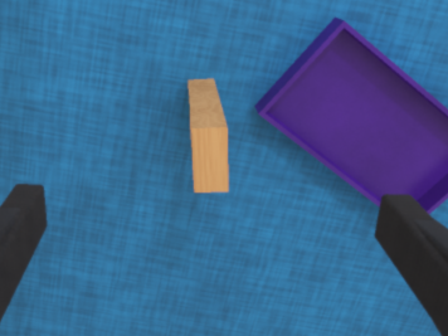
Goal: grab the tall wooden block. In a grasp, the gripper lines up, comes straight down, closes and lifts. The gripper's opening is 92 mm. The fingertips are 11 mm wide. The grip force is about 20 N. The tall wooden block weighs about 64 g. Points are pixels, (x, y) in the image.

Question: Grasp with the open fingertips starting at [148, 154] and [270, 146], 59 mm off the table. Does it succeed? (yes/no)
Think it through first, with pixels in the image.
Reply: Way in: clear.
The fingers overlap it by 45 mm from their tips.
Width at the pads: 22 mm
Once gripped, the pads press on it head-on.
Weight: about 64 g
Center of mass: [205, 127], 16 mm horizontally from the middle of where it's gripped
The pads can hold that.
Answer: yes
